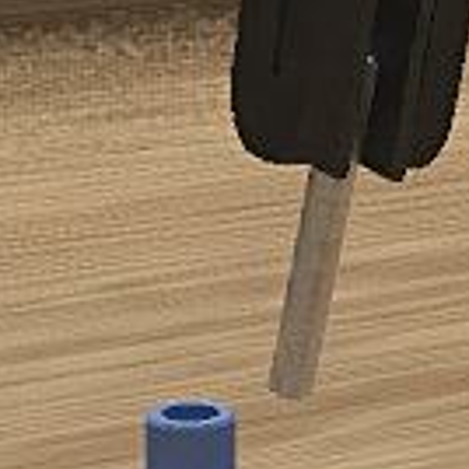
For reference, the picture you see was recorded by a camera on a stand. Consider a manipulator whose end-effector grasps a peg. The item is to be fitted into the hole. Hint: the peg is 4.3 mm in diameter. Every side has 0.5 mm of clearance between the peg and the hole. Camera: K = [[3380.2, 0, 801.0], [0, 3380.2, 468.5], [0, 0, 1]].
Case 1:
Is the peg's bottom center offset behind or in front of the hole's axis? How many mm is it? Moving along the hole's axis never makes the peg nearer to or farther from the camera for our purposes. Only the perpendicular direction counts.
Behind, 4.2 mm

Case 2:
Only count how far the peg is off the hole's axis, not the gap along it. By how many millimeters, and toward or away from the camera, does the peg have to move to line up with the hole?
4.2 mm toward the camera.

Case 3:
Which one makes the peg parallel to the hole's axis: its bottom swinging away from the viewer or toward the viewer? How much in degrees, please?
Toward, 2.2 degrees

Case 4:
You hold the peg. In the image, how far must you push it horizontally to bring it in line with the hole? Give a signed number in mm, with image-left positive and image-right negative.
+9.1 mm

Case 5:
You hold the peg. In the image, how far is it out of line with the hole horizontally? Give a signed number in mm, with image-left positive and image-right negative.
-9.1 mm

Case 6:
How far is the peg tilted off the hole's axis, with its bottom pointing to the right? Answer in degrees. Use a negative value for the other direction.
-10.8

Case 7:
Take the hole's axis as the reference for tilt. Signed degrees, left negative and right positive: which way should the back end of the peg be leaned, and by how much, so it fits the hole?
-10.8°

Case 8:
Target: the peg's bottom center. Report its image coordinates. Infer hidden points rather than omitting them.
(288, 394)

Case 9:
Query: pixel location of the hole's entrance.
(190, 412)

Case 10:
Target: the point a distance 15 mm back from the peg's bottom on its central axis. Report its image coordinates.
(318, 243)

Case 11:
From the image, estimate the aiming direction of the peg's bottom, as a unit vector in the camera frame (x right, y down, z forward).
[-0.23, 0.92, 0.31]

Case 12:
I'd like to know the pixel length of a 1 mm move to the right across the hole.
11.0

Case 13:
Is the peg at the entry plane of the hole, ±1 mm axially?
Yes

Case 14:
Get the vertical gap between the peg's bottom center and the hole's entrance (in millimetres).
0.4 mm

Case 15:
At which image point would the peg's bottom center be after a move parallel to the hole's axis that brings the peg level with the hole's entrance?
(288, 398)

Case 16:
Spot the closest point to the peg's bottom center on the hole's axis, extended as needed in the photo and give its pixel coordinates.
(190, 408)

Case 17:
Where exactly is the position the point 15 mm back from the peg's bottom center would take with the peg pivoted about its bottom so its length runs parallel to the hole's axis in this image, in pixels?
(287, 239)

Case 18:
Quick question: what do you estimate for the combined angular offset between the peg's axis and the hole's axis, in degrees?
11.0 degrees
